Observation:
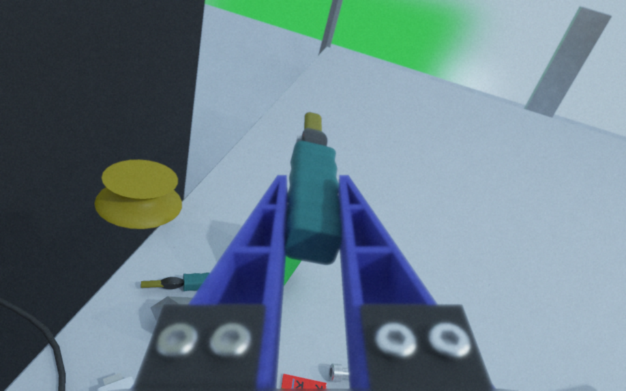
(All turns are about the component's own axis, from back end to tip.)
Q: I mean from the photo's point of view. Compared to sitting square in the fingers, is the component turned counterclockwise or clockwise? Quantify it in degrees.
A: 14° clockwise
